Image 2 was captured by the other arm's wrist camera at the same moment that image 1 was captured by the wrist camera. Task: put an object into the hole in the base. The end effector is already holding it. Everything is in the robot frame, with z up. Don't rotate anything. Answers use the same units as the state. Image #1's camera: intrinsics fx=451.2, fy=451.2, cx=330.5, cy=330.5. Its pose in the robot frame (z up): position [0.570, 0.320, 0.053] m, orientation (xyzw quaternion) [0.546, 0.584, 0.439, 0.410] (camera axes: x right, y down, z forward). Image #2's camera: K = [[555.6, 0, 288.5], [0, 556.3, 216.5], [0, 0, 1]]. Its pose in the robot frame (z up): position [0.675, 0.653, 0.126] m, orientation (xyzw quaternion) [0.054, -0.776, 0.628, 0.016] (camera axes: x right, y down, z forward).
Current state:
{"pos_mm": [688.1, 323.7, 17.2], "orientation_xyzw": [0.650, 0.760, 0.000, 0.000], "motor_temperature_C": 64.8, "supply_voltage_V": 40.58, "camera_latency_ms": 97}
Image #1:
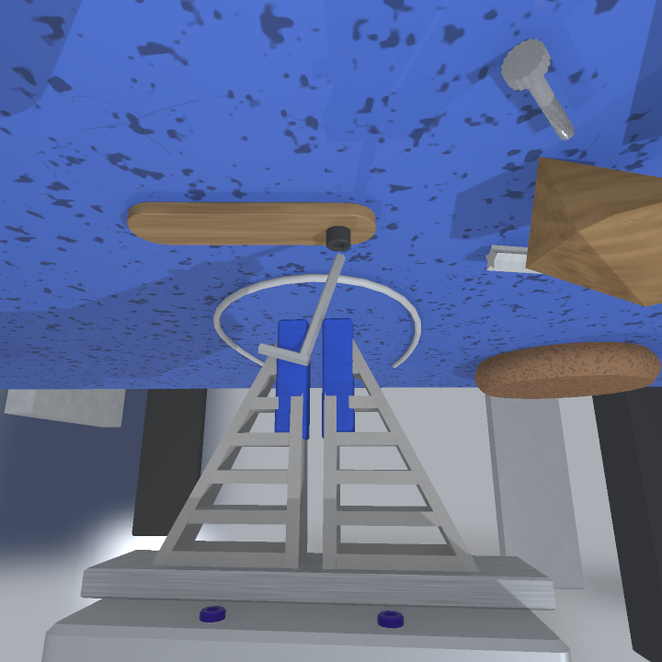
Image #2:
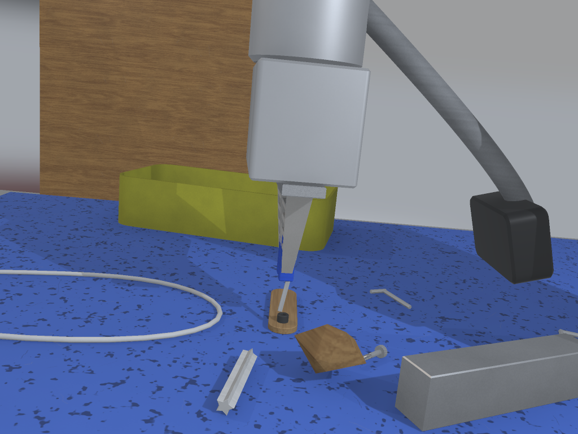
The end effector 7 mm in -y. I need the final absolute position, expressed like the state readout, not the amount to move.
[688.1, 316.7, 17.2]
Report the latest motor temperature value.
64.8 C
